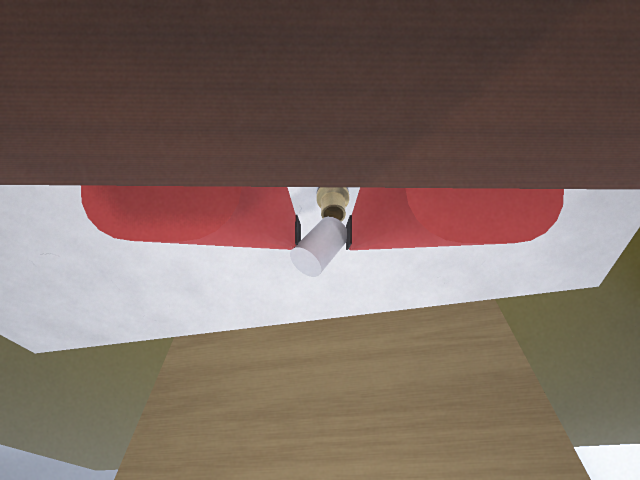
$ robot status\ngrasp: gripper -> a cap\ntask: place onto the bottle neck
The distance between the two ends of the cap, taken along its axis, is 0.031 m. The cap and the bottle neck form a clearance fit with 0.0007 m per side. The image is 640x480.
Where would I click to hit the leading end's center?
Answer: [334, 230]
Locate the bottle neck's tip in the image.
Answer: [333, 214]
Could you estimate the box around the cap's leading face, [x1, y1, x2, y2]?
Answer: [319, 216, 348, 244]
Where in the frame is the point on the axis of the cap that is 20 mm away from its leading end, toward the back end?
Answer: [316, 250]
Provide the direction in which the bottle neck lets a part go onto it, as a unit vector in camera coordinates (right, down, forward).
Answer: [0.00, -0.68, 0.73]
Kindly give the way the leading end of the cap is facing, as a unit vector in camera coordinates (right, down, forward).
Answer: [0.51, -0.59, 0.62]
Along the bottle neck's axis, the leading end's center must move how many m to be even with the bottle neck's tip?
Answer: 0.0130 m
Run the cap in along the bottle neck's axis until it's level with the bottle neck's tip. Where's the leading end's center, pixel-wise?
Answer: [333, 217]
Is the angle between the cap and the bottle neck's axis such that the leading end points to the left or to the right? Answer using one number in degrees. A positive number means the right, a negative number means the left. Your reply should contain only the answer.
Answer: 31
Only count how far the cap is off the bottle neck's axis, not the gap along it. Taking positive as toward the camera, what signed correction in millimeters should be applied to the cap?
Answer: +2.5 mm
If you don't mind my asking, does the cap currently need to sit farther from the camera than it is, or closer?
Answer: closer
